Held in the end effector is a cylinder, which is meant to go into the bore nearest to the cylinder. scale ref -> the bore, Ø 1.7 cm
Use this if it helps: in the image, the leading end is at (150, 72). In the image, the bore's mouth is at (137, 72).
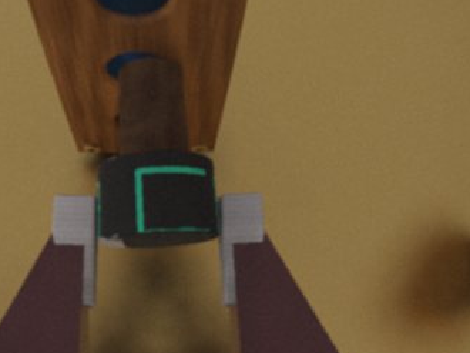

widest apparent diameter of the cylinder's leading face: 64 px
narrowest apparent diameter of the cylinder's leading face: 28 px
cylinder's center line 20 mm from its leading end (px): (154, 148)
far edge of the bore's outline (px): (138, 88)
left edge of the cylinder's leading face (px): (118, 73)
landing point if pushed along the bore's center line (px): (150, 62)
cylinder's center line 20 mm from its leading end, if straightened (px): (150, 145)

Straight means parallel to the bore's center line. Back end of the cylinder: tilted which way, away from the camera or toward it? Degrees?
Away from the camera, 5°

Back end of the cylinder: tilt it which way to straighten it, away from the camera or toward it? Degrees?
Toward the camera, 5°

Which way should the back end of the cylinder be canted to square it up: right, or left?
It should be canted left.

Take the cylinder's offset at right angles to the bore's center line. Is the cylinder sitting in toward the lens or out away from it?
in

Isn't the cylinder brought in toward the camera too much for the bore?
Yes

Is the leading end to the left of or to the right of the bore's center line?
right

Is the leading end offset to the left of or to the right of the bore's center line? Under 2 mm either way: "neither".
right
